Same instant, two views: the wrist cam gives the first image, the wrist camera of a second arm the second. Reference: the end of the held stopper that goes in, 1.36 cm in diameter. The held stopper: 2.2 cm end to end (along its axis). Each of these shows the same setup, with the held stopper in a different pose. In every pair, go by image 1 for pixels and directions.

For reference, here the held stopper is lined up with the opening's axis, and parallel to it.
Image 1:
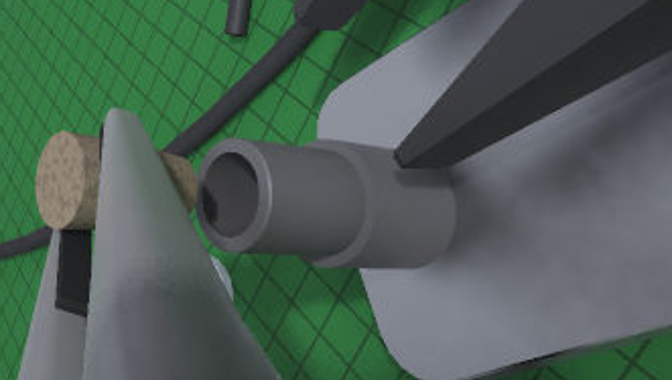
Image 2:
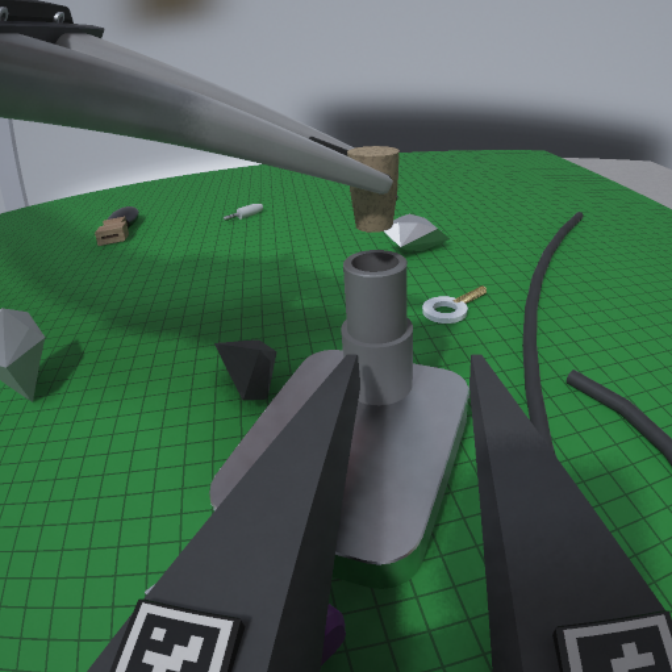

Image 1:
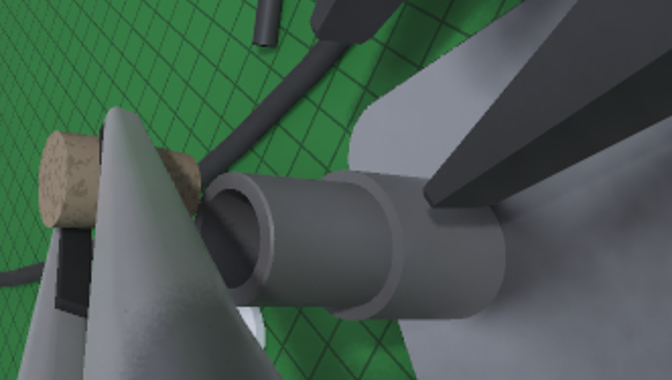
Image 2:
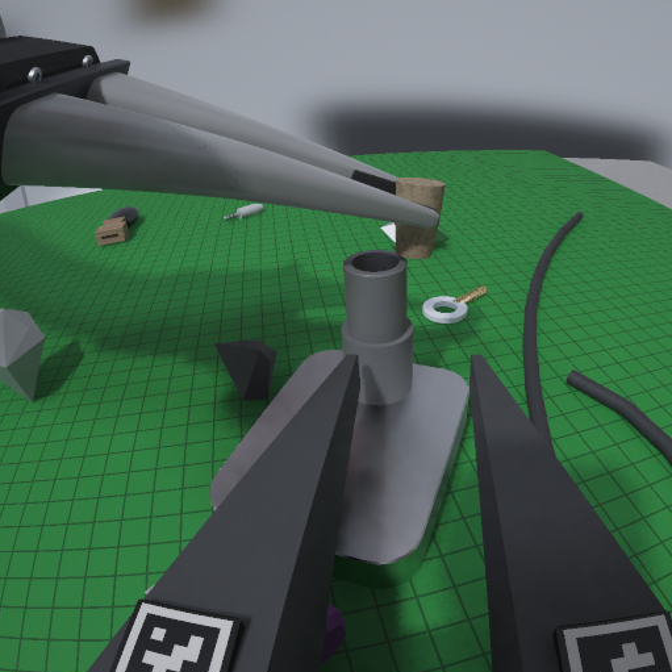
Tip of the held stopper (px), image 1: [184, 188]
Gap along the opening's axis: 2 mm

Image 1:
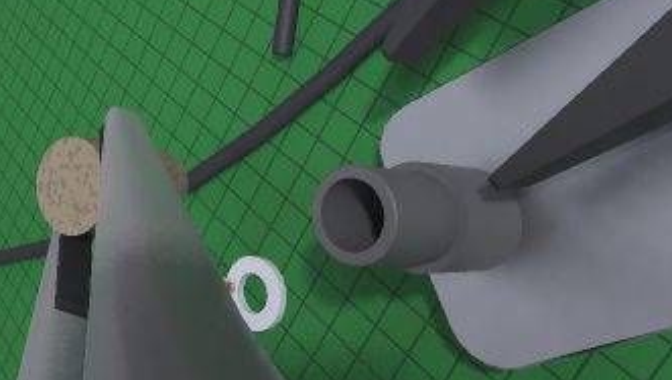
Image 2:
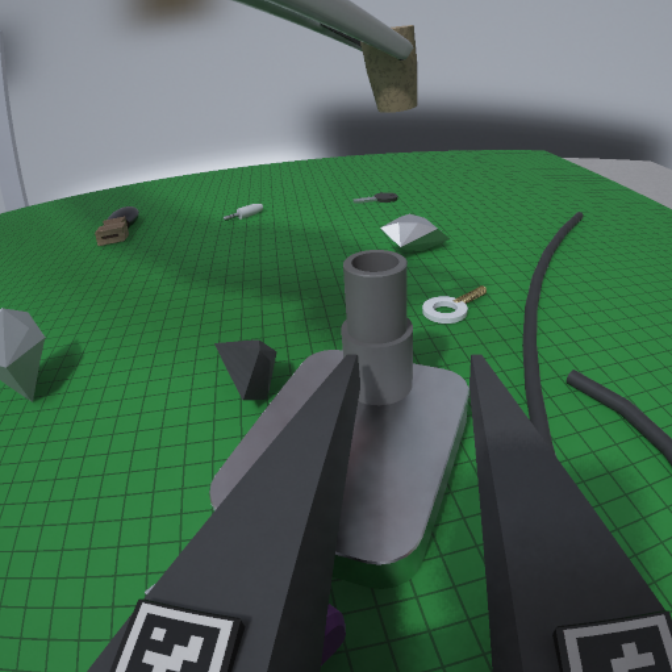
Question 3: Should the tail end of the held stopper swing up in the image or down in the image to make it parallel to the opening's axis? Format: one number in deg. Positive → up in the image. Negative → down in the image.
+2.7
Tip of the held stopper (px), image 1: [161, 184]
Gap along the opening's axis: 46 mm

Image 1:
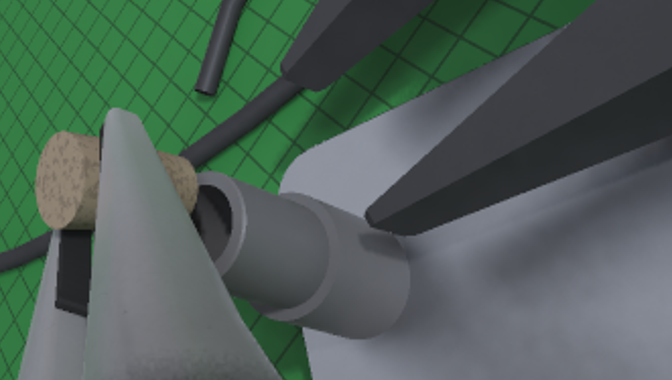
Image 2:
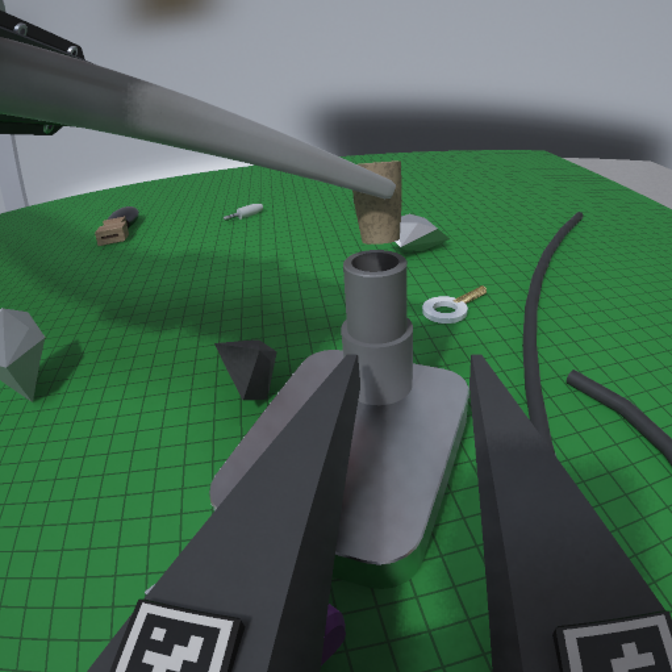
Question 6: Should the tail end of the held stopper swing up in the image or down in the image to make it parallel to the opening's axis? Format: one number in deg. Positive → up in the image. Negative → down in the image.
+11.5
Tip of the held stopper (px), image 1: [176, 189]
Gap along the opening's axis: 9 mm

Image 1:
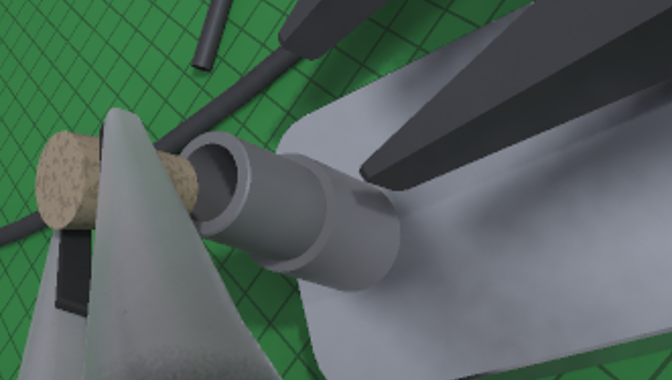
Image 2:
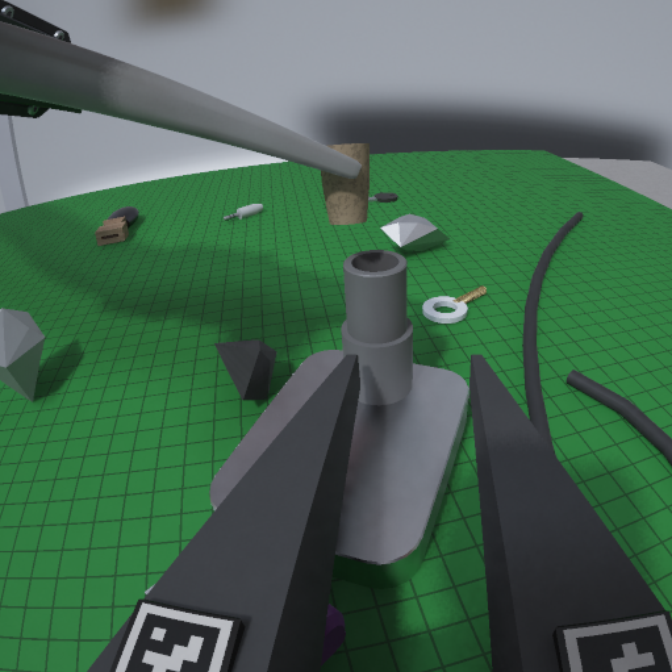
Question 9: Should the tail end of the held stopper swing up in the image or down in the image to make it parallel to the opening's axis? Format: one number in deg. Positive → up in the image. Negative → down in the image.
+11.3
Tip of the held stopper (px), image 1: [176, 189]
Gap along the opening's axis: 13 mm
